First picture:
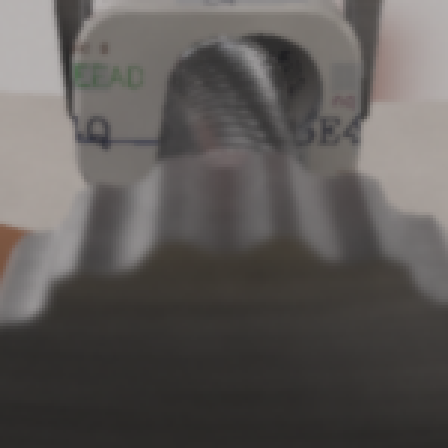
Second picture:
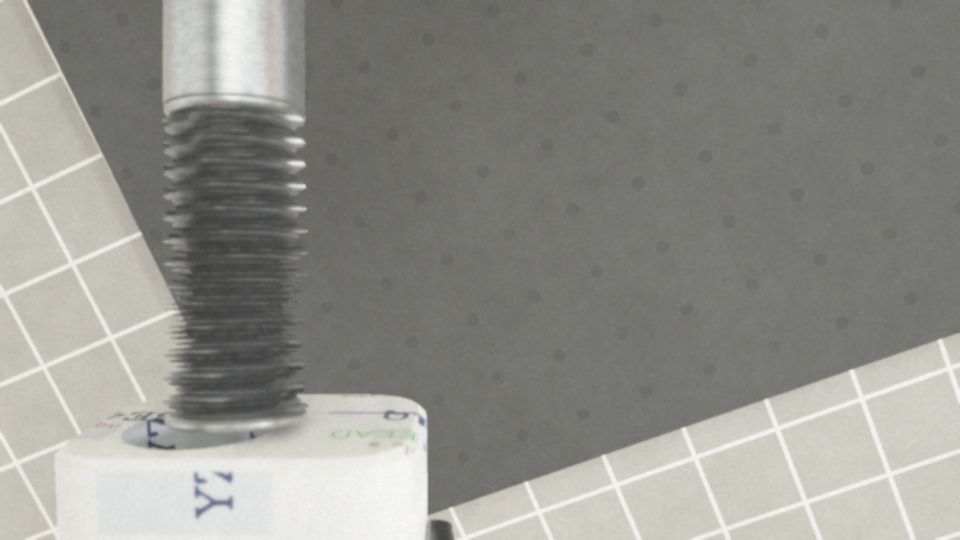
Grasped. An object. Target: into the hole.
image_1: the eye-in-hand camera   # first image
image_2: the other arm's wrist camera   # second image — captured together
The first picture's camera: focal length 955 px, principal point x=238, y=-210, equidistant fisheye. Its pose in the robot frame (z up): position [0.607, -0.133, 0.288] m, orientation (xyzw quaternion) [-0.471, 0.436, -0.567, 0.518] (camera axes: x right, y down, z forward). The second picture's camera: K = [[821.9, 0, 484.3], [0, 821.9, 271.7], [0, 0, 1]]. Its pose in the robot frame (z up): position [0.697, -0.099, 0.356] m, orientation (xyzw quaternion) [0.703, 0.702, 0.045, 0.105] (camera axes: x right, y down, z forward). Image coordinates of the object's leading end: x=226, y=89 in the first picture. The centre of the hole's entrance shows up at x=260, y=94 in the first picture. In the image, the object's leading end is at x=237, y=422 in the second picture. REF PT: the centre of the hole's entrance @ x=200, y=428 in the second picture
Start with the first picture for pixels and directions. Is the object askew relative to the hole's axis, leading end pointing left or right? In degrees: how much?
0 degrees
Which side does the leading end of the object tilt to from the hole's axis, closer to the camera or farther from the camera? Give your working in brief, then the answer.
Leading end at x=226, y=89
50 mm back along its center line: x=234, y=304
If it were straight, that would be at x=225, y=244
The difference has a component of 62.4 px farther from the camera
At about 10.55 px/mm, that's 62.4 / 10.55 = 5.9 mm
Its back end leans asin(5.9 / 50) = 7° that way, so its leading end points closer to the camera
Answer: closer
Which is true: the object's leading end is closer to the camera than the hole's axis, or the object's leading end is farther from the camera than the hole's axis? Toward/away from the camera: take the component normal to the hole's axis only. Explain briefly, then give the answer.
The first picture: leading end at x=226, y=89, hole at x=260, y=94
The second picture: leading end at x=237, y=422, hole at x=200, y=428
Let g be the gap along the axis, d the offset away from the first picture's camera, and s the offset to the right in the first picture
s ≈ -4.5 mm
In the first picture it looks -1.1 mm out along the axis: 0.26 g + 0.96 d + 0.06 s = -1.1
In the second picture it looks 0.3 mm out along the axis: 0.97 g + 0.25 d + 0.07 s = 0.3
Solving: g = 0.9 mm, d = -1.1 mm
Answer: closer
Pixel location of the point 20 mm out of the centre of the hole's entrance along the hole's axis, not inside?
x=266, y=139
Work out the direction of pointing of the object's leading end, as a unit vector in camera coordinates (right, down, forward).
[-0.03, -0.07, 1.00]
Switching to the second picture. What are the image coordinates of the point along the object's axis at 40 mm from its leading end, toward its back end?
x=235, y=71
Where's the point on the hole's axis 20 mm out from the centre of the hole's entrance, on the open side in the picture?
x=194, y=253
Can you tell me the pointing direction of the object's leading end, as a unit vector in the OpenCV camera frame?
[0.01, 1.00, -0.03]
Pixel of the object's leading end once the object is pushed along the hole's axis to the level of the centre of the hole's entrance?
x=237, y=430
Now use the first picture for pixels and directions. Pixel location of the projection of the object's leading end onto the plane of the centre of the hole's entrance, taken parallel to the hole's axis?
x=226, y=88
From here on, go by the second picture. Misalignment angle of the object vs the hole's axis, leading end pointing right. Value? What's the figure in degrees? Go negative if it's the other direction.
-1
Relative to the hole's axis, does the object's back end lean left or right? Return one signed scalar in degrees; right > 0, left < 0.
1
